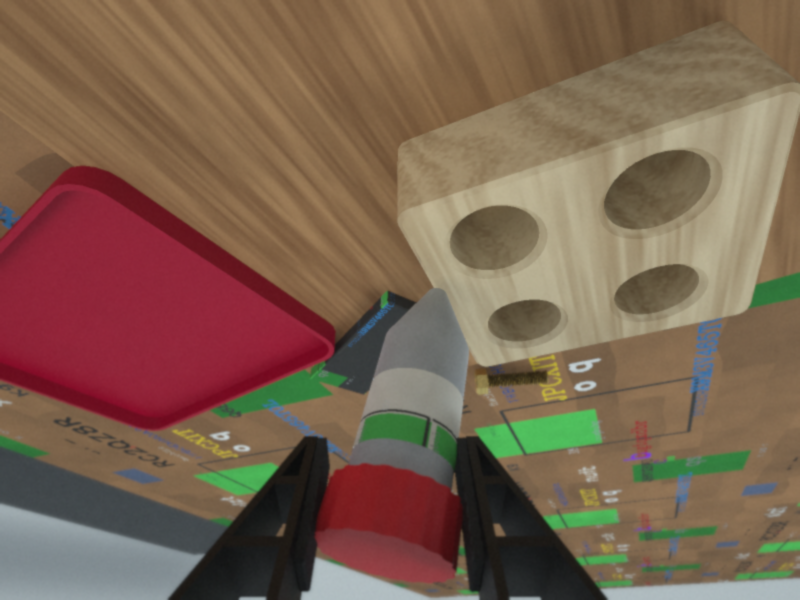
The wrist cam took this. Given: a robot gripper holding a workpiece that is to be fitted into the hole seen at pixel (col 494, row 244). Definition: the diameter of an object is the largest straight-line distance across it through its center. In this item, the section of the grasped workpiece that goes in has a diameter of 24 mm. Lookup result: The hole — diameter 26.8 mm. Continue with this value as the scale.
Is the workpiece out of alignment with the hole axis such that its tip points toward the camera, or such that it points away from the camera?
away
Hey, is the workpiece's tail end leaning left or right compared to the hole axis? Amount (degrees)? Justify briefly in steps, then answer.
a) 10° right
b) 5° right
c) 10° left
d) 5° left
Tip at [437, 294]
50 mm back along its center line: [407, 440]
If it were straight, that would be at [447, 451]
The difference has a component of 37.1 px left
At about 4.09 px/mm, that's 37.1 / 4.09 = 9.1 mm
Its tail end leans asin(9.1 / 50) = 10° that way, so its tip points right
Answer: c
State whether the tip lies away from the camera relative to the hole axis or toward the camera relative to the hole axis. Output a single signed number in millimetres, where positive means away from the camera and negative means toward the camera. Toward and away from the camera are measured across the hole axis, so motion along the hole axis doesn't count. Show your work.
Tip at [437, 294], hole at [494, 244]
Gap along the axis ≈ 7.8 mm
Pushed straight in, it lands at [436, 276]
Its miss has a component of 23.5 px away from the camera
Scale that way ≈ 2.2 px/mm
Offset = 23.5 / 2.2 = 10.7 mm
Answer: +10.7
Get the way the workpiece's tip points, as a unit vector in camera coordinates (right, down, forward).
[0.20, -0.71, 0.68]
